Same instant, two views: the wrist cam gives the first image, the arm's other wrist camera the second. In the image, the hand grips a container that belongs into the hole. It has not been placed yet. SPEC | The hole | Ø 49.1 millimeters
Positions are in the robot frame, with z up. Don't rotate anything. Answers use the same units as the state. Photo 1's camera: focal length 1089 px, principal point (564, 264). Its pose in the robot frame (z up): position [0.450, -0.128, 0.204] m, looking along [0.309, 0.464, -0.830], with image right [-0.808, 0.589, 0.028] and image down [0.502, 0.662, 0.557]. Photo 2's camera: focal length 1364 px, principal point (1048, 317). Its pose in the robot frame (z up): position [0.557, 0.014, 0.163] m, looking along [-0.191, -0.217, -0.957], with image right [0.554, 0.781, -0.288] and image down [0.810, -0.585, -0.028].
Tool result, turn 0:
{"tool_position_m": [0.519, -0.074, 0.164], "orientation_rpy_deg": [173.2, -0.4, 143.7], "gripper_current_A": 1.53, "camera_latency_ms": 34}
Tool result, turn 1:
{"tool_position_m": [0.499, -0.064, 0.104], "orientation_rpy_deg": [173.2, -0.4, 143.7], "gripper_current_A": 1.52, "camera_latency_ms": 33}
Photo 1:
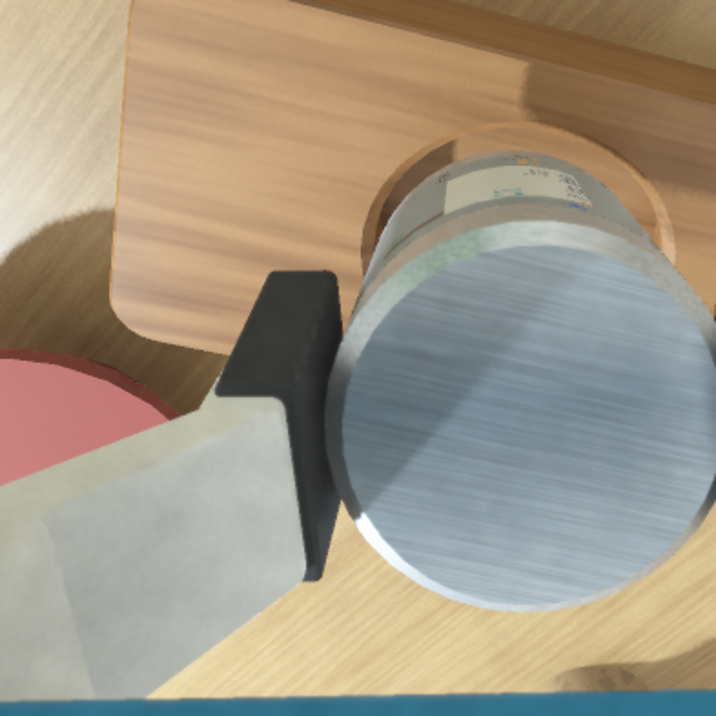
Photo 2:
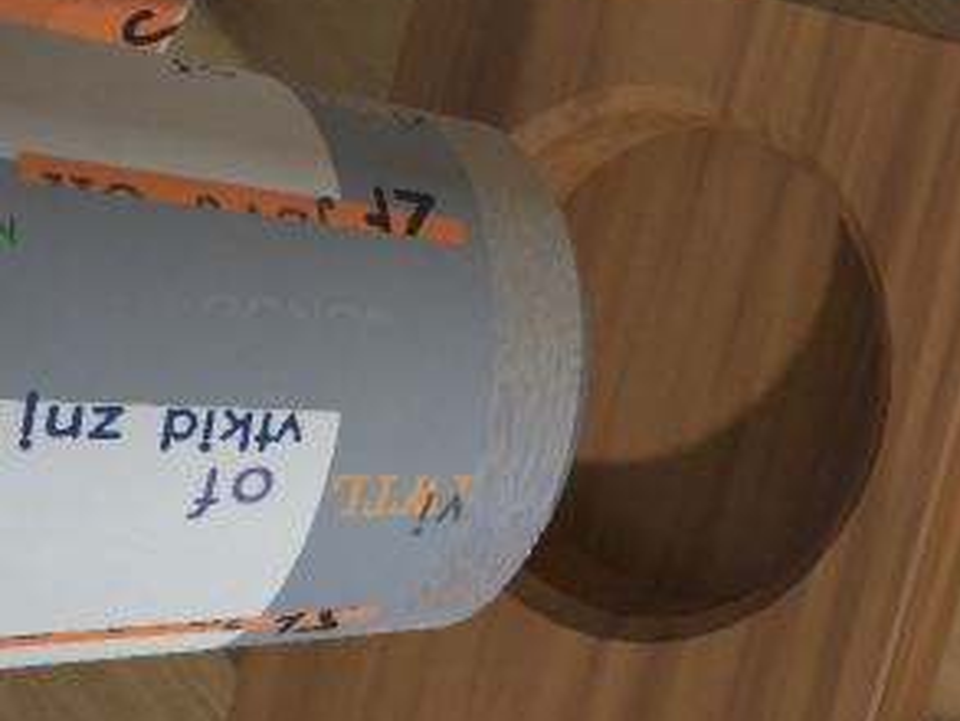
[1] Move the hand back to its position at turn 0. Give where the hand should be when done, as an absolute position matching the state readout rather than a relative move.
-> [0.519, -0.074, 0.164]

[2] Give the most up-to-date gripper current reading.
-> 1.52 A

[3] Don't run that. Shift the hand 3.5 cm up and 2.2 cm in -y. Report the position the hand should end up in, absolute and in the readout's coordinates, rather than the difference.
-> [0.499, -0.086, 0.139]

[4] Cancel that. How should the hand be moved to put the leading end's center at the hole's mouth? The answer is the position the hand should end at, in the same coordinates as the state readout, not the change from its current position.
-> [0.502, -0.058, 0.088]
